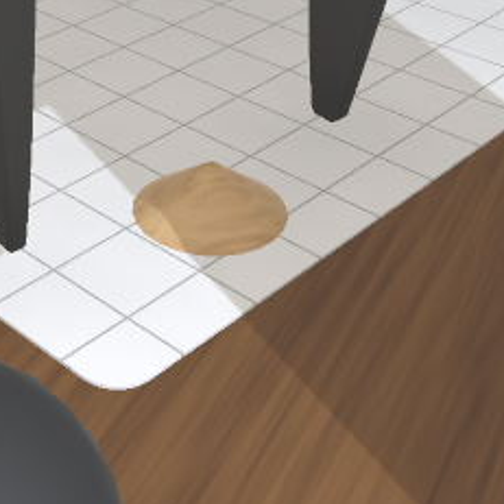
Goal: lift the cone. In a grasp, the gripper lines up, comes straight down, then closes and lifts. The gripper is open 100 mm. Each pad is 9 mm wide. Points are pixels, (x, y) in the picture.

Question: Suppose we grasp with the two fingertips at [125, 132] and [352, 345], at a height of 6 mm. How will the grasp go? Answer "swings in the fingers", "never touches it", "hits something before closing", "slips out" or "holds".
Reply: slips out
